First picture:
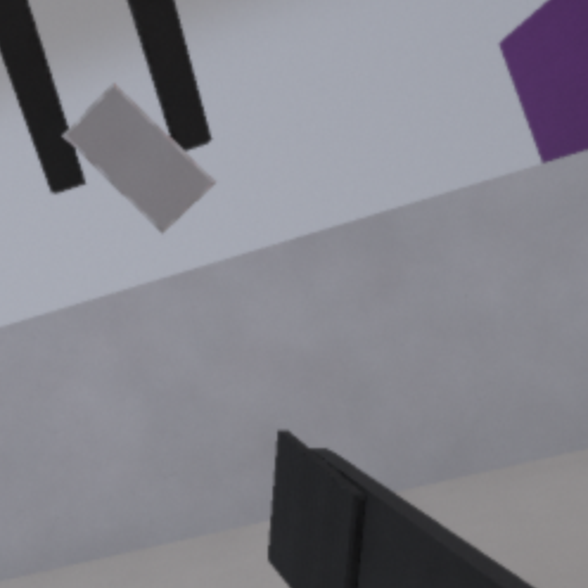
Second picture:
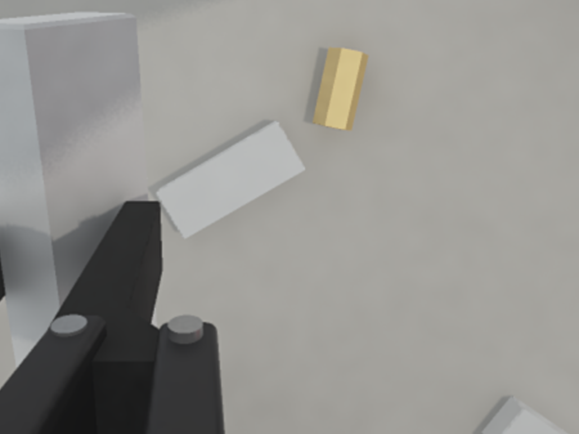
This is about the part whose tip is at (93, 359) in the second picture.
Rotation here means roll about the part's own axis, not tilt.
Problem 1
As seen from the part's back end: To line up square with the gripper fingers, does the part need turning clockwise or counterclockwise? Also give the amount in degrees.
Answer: 27.2 deg counterclockwise

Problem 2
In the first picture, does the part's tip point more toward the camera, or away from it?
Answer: Toward

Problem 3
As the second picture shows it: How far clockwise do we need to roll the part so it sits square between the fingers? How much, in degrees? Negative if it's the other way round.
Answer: -27.2
